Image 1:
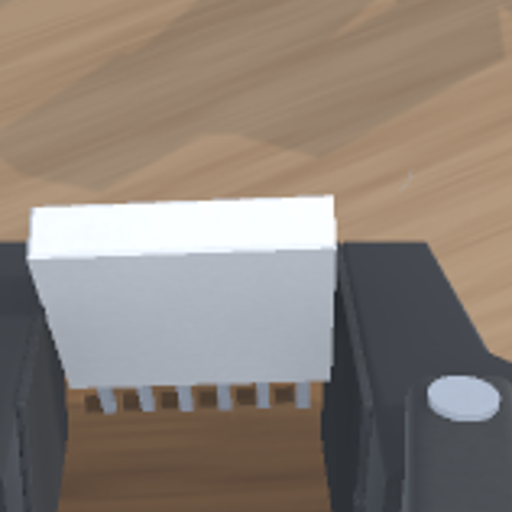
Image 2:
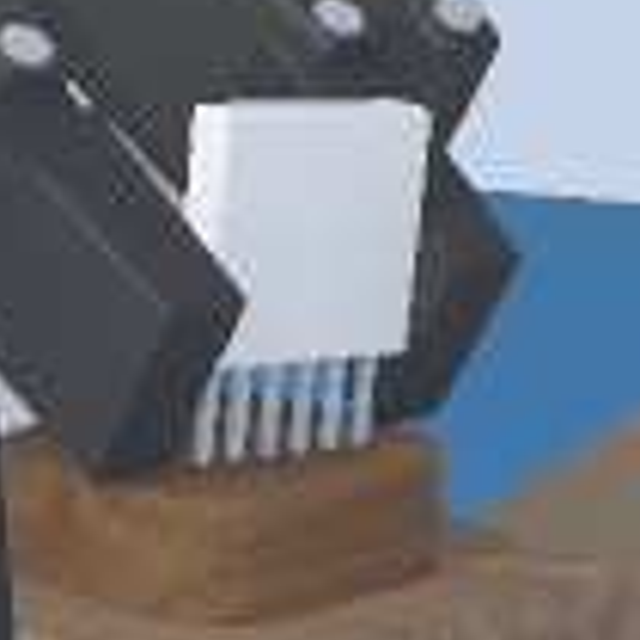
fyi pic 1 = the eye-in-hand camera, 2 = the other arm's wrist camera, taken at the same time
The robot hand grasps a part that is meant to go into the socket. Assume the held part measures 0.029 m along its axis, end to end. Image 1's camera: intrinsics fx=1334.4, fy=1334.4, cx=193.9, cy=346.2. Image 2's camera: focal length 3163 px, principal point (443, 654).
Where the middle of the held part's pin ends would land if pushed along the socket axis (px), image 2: (281, 461)
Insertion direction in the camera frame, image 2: [-0.01, 0.95, 0.31]
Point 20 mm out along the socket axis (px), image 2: (303, 226)
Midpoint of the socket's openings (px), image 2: (303, 460)
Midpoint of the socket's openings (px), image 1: (188, 398)
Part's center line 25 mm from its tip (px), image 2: (310, 158)
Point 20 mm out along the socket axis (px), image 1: (187, 300)

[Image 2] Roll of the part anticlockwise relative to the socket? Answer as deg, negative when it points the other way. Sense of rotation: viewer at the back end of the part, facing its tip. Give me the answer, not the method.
-3
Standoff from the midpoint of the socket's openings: 0.8 mm

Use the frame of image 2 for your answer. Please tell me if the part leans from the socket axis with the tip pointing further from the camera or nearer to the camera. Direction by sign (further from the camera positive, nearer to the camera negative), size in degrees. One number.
0
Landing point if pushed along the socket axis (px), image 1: (205, 408)
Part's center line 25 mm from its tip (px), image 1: (184, 257)
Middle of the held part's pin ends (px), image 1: (206, 405)
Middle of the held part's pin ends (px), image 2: (281, 452)
